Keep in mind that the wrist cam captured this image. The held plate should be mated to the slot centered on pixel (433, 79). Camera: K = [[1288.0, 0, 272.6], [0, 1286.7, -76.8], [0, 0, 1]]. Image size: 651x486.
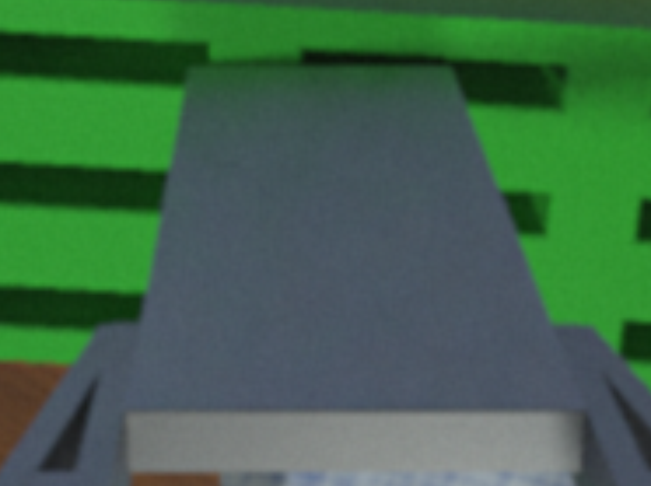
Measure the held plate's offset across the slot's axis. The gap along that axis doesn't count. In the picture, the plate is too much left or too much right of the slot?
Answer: Too much left
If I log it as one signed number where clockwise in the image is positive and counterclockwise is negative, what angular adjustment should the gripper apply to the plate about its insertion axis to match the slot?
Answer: 4°
